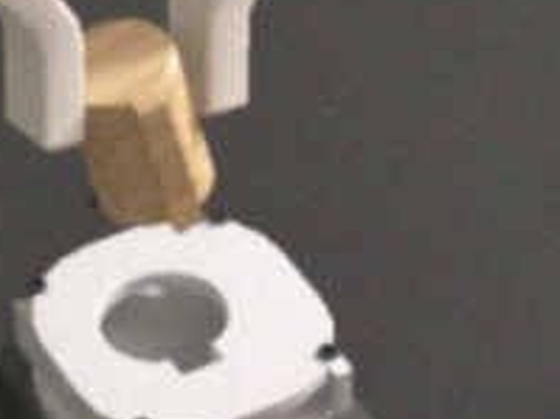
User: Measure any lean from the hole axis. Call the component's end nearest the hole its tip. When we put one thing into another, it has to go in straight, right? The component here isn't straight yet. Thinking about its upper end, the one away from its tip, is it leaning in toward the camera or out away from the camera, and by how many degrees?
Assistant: In toward the camera, 5.6 degrees.

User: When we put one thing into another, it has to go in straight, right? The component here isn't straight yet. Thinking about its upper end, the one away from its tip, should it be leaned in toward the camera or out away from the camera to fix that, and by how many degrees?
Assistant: Out away from the camera, 5.6 degrees.

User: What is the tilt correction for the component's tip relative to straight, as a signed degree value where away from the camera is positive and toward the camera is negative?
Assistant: -5.6°

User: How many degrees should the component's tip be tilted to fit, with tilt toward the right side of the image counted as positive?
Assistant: -11.2°

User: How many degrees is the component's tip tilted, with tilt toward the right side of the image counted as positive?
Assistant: 11.2°
